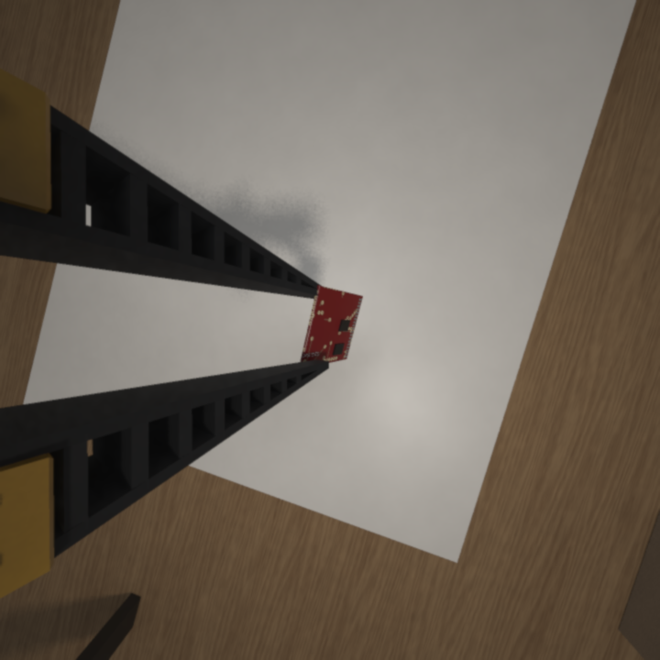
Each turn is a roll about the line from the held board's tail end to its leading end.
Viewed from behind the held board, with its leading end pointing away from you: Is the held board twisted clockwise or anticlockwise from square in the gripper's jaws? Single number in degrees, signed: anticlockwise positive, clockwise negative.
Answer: -16

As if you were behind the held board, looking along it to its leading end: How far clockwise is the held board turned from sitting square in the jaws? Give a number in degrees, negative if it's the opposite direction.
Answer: 16

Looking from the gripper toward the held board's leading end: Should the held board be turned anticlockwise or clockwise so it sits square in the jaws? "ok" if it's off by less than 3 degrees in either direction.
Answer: anticlockwise
